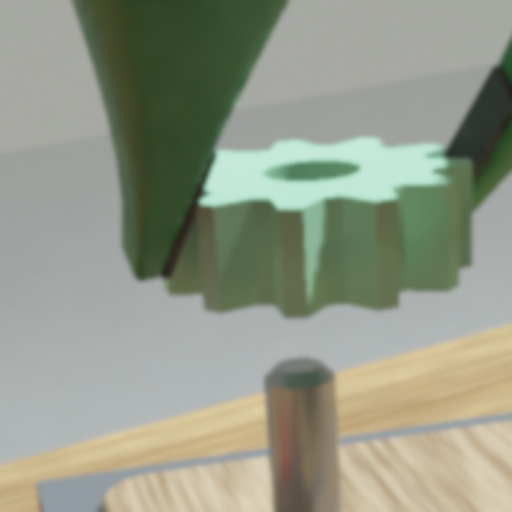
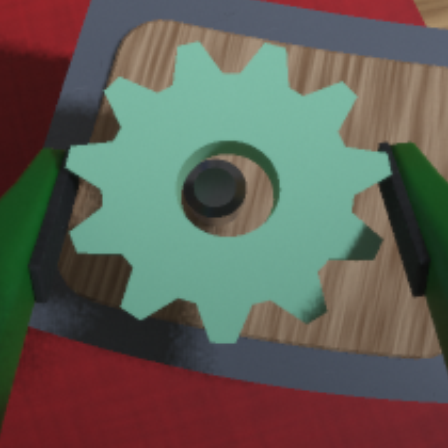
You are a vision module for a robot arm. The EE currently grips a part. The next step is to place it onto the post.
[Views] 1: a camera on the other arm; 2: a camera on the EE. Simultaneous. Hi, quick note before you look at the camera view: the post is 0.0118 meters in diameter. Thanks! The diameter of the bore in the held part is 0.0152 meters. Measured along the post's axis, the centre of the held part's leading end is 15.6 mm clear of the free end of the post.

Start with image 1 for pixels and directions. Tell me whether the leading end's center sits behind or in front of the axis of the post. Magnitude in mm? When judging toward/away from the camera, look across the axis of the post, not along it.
In front, 2 mm

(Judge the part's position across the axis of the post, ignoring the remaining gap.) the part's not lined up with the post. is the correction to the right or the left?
to the left

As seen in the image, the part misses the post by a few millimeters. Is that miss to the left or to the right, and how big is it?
To the right, 4 mm

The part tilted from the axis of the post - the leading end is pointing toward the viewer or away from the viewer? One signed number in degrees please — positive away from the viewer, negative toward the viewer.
0
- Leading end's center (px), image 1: (316, 272)
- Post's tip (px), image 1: (298, 365)
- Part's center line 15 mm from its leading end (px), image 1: (312, 177)
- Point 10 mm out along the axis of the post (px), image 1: (295, 305)
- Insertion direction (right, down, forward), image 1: [0.08, 0.91, 0.40]
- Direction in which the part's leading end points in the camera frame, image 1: [0.07, 0.91, 0.41]
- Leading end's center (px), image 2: (227, 196)
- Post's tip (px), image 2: (214, 187)
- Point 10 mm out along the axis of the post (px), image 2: (214, 181)
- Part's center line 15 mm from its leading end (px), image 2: (227, 189)
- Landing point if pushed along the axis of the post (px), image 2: (227, 204)
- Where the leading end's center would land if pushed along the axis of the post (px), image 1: (321, 367)

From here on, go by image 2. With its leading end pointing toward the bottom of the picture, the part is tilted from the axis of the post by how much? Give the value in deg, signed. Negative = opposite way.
-1
